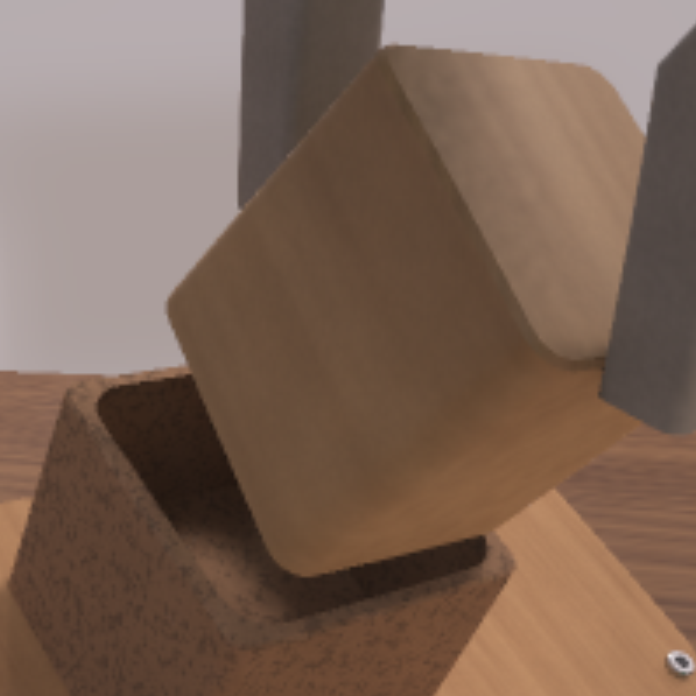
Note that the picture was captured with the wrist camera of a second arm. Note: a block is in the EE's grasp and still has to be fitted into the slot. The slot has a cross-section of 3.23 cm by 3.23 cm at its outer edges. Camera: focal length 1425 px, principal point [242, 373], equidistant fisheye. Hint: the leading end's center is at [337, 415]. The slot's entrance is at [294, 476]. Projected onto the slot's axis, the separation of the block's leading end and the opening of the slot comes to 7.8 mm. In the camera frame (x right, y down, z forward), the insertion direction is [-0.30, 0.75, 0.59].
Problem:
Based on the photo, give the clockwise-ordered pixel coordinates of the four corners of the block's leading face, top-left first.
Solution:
[159, 297], [382, 283], [501, 525], [281, 578]

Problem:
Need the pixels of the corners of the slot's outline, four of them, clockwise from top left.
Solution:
[81, 391], [332, 352], [504, 558], [246, 634]

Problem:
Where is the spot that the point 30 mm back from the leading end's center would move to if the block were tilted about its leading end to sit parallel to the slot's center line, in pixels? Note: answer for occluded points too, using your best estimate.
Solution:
[455, 158]

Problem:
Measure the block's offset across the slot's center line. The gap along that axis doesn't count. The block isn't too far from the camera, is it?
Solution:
Yes, it is.

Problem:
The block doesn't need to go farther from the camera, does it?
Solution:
No, it doesn't.

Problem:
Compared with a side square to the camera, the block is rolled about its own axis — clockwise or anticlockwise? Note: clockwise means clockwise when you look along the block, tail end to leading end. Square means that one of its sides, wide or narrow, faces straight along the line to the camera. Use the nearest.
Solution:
Clockwise

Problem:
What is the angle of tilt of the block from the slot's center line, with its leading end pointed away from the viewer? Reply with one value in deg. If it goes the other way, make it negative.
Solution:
9

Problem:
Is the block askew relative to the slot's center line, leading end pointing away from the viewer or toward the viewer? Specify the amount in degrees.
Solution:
Away, 9 degrees

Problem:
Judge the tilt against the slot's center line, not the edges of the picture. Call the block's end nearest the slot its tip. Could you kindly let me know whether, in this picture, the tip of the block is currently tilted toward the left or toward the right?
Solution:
The tip is tilted toward the left.

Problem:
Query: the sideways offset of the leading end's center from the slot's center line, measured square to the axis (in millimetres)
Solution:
2.1 mm
